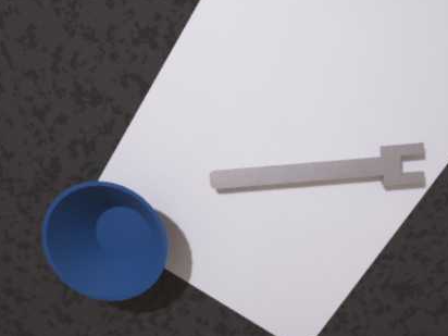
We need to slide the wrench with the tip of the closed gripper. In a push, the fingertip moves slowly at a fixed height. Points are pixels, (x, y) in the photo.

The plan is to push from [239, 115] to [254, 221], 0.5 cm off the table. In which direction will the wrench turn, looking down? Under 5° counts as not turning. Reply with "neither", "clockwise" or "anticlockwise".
anticlockwise
